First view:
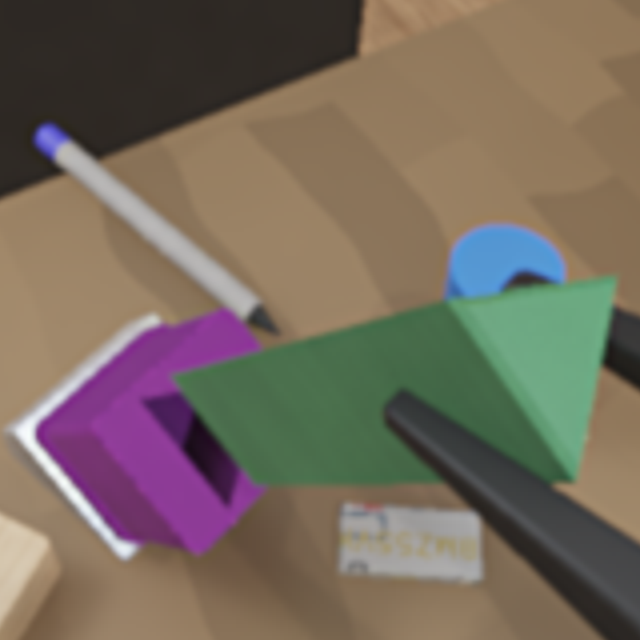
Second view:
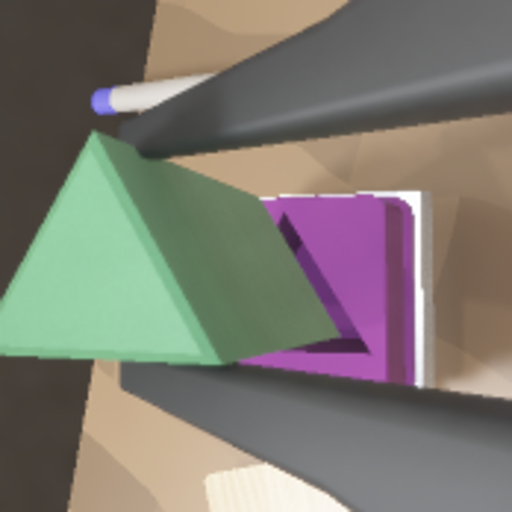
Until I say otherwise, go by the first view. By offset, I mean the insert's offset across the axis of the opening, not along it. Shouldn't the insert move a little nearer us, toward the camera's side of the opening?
Yes

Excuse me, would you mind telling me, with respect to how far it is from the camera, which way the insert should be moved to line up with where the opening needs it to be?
Nearer the camera

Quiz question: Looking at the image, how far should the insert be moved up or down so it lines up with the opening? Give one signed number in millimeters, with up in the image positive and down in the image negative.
-4.7 mm

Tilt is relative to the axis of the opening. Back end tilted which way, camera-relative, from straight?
Away from the camera.
